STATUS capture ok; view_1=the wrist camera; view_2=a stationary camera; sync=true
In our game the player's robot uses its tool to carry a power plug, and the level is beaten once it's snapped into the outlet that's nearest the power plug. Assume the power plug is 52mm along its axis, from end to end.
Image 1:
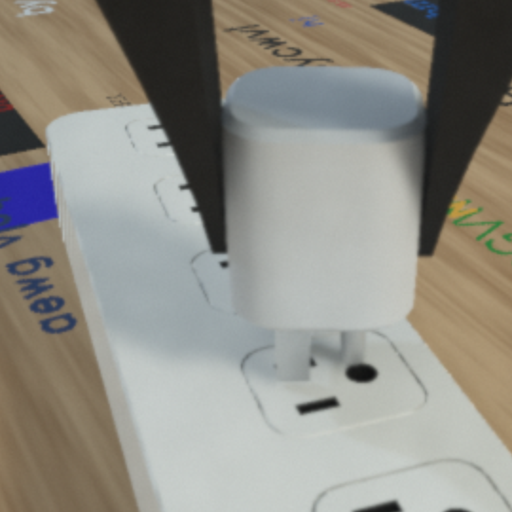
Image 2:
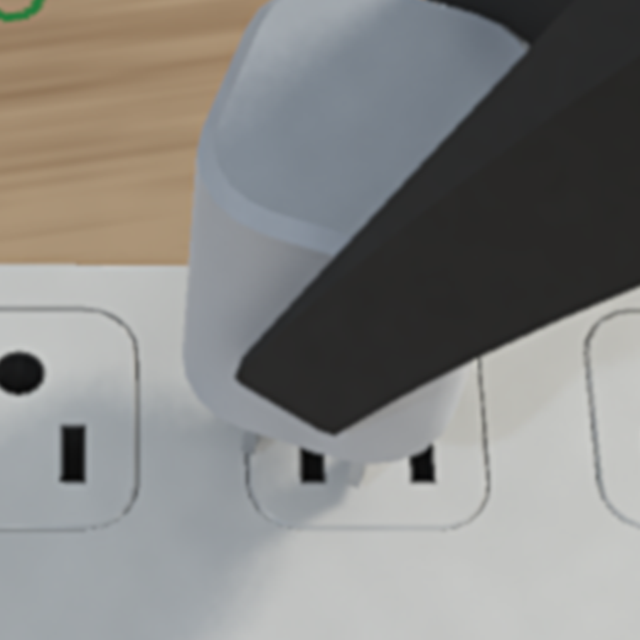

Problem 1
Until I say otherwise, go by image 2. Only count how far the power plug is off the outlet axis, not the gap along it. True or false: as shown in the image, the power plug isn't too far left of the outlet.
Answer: False
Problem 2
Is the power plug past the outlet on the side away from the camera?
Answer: No
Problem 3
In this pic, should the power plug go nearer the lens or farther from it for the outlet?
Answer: Farther
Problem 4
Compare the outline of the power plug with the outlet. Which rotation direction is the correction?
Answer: Counterclockwise
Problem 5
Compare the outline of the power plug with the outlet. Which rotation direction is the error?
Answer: Clockwise
